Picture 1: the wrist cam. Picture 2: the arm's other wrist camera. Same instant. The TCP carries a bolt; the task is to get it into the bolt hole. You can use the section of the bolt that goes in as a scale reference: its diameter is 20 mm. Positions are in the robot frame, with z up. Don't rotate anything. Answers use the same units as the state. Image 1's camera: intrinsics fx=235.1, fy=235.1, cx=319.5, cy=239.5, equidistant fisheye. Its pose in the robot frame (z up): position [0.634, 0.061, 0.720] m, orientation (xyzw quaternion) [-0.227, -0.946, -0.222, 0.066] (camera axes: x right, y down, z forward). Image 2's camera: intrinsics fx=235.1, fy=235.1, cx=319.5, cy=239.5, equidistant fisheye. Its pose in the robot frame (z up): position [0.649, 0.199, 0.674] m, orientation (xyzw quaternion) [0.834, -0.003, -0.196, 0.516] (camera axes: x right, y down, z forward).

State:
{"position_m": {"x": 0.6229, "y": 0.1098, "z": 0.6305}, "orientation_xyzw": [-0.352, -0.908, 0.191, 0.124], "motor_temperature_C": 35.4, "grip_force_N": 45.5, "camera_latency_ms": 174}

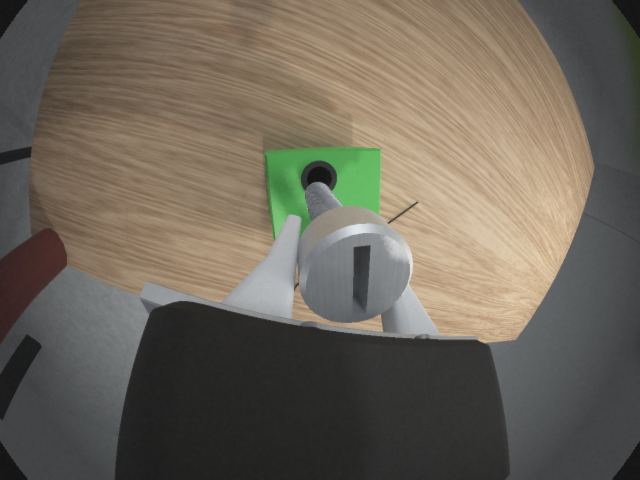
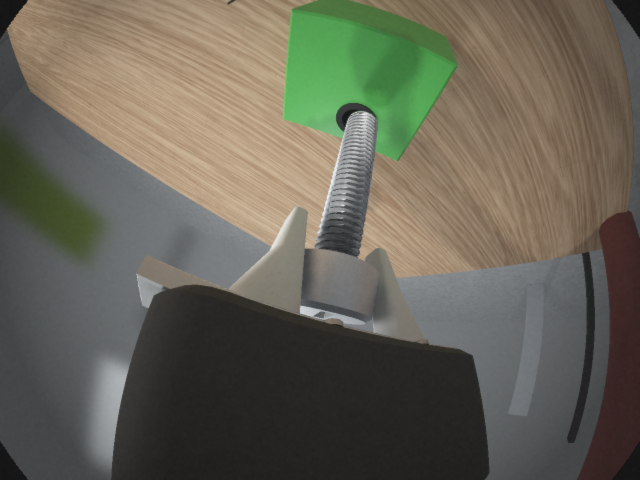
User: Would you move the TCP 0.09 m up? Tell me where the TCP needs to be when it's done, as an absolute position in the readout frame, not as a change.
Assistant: {"x": 0.6229, "y": 0.1098, "z": 0.7205}
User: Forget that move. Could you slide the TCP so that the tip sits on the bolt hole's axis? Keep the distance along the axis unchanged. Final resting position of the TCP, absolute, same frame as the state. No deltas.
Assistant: {"x": 0.6148, "y": 0.1024, "z": 0.6305}
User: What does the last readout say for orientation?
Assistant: [-0.352, -0.908, 0.191, 0.124]
